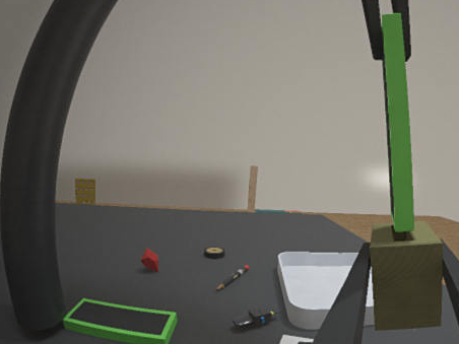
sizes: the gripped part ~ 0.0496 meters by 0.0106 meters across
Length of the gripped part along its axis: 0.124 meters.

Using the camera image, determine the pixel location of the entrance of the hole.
x=401, y=231
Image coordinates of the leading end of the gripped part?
x=401, y=221
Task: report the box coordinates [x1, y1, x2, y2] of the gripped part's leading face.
[391, 214, 413, 232]
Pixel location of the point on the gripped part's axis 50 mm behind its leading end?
x=397, y=141
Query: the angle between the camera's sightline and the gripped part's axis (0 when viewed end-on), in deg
77.0 degrees
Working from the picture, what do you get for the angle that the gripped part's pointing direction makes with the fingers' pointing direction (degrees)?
7.8 degrees
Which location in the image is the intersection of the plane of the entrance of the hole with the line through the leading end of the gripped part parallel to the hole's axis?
x=401, y=232
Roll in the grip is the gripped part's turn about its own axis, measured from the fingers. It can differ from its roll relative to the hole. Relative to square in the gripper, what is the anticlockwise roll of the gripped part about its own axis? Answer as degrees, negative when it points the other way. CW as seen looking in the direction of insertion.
-13.5
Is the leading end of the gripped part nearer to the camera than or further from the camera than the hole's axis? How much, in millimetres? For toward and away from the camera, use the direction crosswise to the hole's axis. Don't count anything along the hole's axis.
Can't tell exactly from this view: probably between 6.0 mm nearer and 7.0 mm further. A closer look or another angle would help.
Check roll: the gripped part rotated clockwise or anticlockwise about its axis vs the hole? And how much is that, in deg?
Anticlockwise, 0.5 degrees
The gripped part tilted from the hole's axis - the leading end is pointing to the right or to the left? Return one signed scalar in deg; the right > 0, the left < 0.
-0.1
